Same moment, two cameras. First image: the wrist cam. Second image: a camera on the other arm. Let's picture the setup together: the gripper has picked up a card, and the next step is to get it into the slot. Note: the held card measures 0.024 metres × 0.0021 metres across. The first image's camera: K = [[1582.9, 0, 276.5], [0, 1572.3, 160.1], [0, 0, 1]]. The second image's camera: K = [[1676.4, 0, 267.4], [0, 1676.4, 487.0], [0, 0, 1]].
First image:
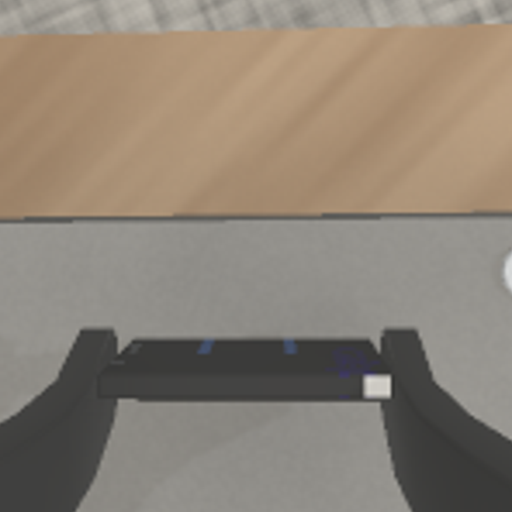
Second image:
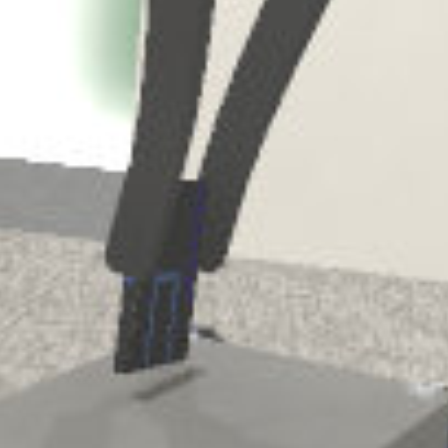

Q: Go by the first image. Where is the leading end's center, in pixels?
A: (251, 349)

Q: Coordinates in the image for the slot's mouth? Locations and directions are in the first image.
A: (257, 385)

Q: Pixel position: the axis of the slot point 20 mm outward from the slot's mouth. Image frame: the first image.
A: (233, 414)

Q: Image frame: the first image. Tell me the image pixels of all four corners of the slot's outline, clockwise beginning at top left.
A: (135, 368), (381, 367), (381, 402), (135, 402)

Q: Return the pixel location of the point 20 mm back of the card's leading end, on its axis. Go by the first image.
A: (248, 370)

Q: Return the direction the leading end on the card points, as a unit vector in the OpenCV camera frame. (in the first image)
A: [0.00, 0.02, 1.00]

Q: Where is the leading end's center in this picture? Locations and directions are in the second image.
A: (151, 366)

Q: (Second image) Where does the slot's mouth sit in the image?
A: (171, 383)

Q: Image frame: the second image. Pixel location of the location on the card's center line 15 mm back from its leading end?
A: (161, 280)

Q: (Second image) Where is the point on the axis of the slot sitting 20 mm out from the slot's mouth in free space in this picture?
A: (182, 269)

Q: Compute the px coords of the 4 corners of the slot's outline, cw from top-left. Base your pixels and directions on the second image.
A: (128, 397), (193, 367), (211, 370), (147, 401)

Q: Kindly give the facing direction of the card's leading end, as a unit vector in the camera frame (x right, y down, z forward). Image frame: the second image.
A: [-0.13, 0.96, 0.23]

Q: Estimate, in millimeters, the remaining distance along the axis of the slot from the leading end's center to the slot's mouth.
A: 2.3 mm

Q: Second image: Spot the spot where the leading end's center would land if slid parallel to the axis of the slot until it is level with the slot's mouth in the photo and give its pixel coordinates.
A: (150, 379)

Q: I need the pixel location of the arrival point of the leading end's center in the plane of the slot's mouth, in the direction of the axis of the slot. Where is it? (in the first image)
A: (254, 346)

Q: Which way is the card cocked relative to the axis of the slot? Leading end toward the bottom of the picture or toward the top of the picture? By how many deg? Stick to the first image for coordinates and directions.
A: Down, 1°

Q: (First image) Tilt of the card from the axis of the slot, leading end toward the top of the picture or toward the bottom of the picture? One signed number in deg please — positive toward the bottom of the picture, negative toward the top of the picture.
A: 1

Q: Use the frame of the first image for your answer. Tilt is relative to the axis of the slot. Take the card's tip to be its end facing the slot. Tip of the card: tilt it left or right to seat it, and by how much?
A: Right by 6°

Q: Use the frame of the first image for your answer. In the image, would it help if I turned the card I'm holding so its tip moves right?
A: Yes

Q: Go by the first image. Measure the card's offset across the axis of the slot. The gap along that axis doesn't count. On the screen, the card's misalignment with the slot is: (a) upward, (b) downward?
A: (a) upward

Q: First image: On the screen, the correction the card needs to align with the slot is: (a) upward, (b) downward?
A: (b) downward
